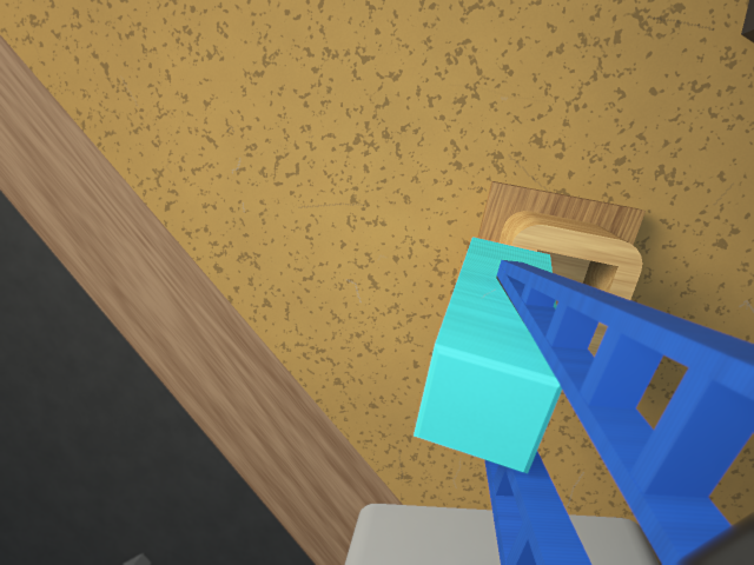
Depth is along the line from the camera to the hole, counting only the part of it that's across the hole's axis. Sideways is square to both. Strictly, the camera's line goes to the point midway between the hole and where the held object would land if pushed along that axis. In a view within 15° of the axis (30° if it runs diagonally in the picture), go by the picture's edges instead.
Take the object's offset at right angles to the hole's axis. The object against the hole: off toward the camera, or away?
toward the camera

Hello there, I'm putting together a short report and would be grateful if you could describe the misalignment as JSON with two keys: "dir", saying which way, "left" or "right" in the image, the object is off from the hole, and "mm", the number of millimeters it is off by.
{"dir": "left", "mm": 16.4}

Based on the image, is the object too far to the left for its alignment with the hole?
Yes

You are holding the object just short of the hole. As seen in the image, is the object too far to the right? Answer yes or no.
No

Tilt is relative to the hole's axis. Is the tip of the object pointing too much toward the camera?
Yes

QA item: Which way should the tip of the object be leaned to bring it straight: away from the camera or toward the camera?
The tip should be leaned 3° away from the camera.

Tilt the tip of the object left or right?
Left

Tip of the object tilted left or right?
Right

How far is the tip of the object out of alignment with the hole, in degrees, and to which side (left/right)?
9 degrees, right
